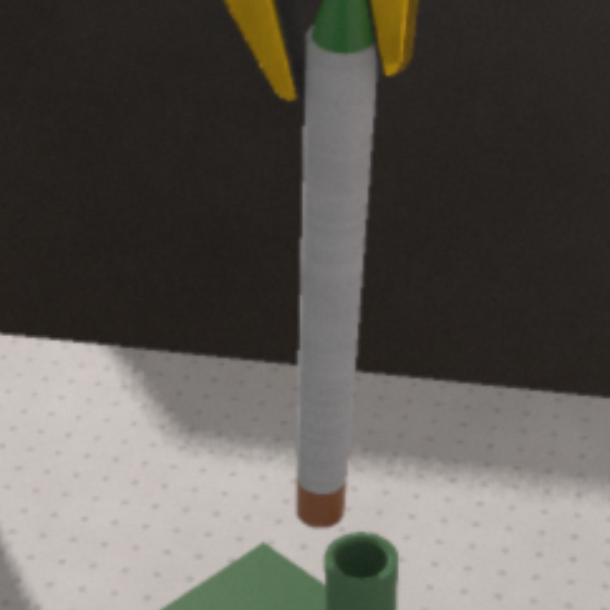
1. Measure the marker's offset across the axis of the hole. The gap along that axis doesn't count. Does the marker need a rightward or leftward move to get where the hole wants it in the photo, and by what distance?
Rightward, 11 mm
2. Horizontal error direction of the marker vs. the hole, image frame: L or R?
L
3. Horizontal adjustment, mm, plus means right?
11 mm
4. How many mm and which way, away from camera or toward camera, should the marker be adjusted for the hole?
8 mm toward the camera.
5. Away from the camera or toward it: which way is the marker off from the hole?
away
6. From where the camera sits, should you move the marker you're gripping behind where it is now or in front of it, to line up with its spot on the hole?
In front
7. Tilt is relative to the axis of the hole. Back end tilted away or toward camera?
toward
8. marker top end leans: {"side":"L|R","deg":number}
{"side":"R","deg":3}
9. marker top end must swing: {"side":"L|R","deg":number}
{"side":"L","deg":3}
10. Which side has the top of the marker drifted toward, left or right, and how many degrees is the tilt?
Right, 3°
